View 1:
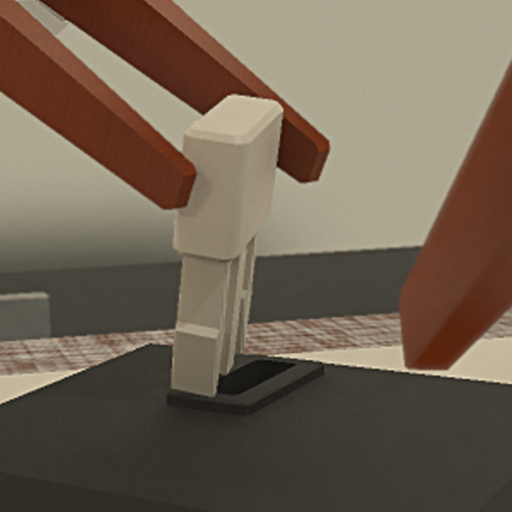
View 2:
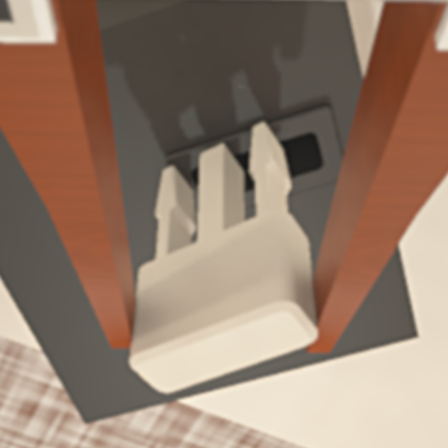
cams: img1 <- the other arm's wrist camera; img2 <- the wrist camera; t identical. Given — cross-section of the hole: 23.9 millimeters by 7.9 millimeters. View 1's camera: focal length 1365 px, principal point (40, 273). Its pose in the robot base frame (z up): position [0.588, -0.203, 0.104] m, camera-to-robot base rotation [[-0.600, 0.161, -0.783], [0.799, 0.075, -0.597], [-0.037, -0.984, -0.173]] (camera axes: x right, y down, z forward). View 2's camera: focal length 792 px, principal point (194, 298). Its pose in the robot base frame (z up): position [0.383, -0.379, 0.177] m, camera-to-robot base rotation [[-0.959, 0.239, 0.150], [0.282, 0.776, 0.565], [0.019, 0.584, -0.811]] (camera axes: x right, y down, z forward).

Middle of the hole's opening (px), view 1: (248, 376)
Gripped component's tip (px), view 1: (208, 368)
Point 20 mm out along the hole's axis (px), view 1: (246, 260)
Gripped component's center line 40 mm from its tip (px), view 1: (233, 138)
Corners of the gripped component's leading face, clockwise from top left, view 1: (204, 341), (244, 349), (213, 397), (169, 387)
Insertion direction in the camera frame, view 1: [0.04, 0.98, 0.17]
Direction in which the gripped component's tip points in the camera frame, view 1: [-0.05, 0.93, 0.36]
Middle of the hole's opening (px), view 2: (257, 168)
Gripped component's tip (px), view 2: (222, 161)
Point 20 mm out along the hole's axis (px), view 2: (267, 224)
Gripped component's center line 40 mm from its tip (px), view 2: (221, 333)
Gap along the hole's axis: 2.2 mm
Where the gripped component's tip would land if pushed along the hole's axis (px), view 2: (221, 155)
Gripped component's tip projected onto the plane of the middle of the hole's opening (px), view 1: (208, 380)
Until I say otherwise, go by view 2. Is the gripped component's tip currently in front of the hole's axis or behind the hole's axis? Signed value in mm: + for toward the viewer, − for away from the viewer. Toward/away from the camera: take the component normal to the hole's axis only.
3.7
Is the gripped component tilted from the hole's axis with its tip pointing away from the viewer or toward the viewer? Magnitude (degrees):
Toward, 12 degrees
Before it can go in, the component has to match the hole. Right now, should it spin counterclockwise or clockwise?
clockwise
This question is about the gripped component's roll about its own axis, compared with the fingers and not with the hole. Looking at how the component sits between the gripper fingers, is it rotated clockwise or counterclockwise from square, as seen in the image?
Counterclockwise
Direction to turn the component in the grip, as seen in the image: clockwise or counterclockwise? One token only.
clockwise
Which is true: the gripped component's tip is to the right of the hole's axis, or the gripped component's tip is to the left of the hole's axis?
Left
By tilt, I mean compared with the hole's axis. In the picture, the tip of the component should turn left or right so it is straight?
left
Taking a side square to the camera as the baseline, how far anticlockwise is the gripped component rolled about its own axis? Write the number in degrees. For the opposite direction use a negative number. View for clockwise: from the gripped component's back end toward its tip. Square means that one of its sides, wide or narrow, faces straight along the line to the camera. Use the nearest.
30
